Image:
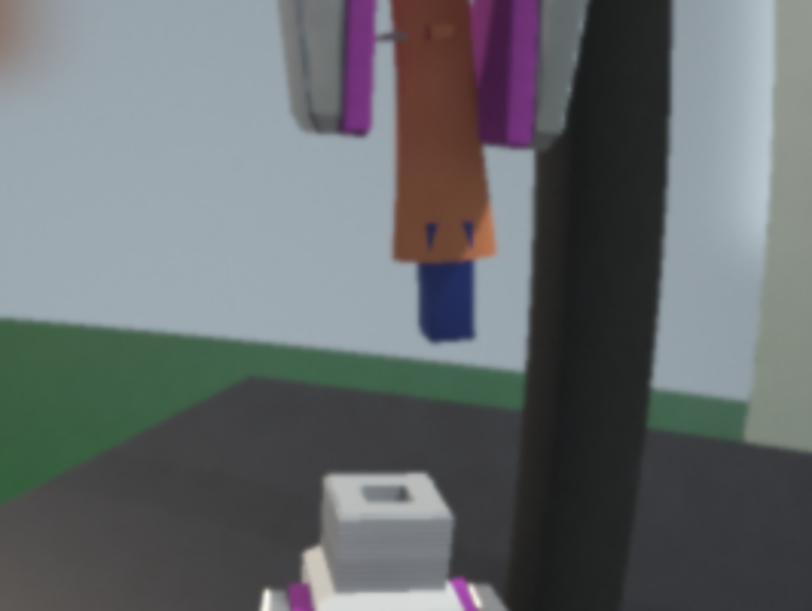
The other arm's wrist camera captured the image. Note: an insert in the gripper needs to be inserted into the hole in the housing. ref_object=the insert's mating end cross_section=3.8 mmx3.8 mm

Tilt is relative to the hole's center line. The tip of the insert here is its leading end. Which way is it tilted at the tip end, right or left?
right
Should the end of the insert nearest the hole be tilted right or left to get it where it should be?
left
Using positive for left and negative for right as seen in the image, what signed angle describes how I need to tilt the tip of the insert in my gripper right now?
4.2°
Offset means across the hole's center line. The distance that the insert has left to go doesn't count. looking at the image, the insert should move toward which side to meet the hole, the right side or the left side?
the left side
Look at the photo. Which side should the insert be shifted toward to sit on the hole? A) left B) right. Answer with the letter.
A
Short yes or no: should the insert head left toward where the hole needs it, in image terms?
Yes
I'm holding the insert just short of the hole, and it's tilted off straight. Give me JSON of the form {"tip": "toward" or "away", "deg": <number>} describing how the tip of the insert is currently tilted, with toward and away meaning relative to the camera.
{"tip": "away", "deg": 2.7}
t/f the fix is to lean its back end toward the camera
false
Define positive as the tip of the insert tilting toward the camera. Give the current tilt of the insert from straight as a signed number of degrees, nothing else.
-2.7
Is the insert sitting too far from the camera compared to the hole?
No
